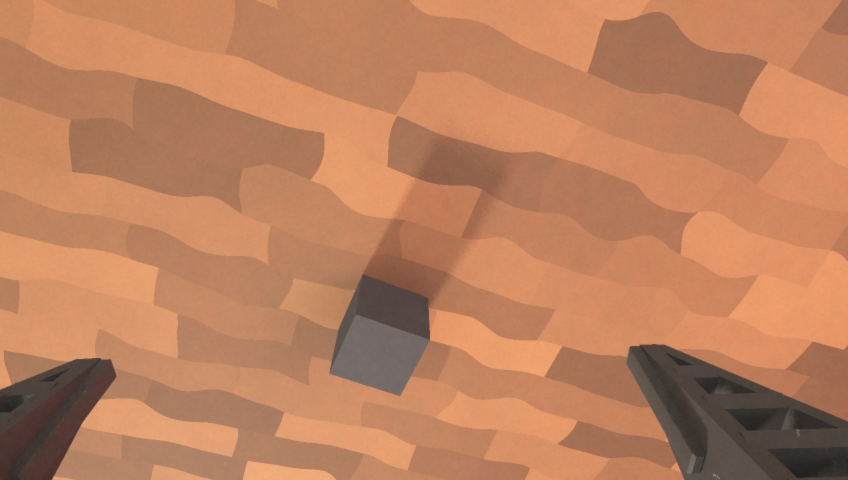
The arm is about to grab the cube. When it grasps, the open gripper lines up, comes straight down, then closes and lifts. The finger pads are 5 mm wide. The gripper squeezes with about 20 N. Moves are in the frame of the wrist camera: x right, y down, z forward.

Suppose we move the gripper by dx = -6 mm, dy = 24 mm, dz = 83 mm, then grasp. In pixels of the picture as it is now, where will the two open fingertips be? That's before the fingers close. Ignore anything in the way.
(231, 378) and (521, 370)

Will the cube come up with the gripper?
No.

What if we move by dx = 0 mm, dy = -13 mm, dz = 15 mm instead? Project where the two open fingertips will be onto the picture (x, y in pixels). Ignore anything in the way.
(152, 295) and (602, 284)

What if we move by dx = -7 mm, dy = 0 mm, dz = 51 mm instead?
(190, 326) and (538, 317)

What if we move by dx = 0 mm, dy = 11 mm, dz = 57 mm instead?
(220, 360) and (556, 351)

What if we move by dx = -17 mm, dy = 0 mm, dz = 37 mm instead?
(132, 334) and (515, 325)
